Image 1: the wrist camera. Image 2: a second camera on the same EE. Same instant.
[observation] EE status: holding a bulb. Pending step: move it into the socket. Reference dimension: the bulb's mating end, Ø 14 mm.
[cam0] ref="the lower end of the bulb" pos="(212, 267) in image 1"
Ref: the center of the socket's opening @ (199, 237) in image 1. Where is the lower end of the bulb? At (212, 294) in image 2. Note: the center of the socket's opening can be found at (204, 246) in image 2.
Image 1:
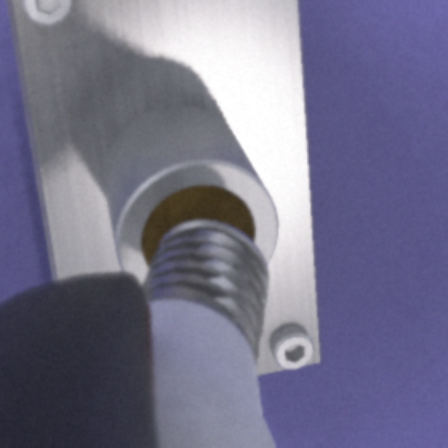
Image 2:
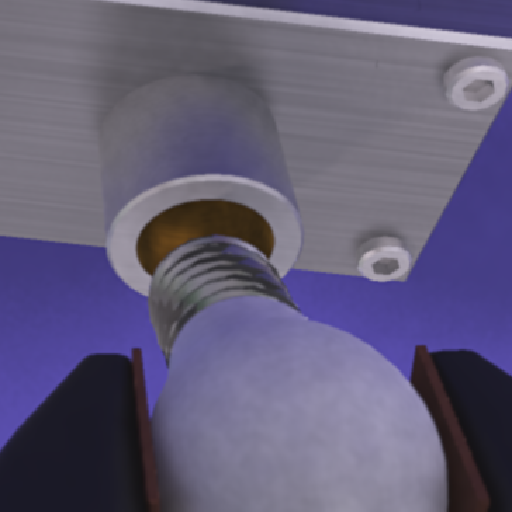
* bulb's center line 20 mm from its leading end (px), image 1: (172, 407)
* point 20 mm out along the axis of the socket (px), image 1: (241, 353)
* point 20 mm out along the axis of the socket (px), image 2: (233, 410)
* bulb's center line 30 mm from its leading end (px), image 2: (296, 476)
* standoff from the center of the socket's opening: 6.2 mm
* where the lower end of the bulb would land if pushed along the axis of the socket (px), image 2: (204, 248)
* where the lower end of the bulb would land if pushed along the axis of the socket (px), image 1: (200, 237)
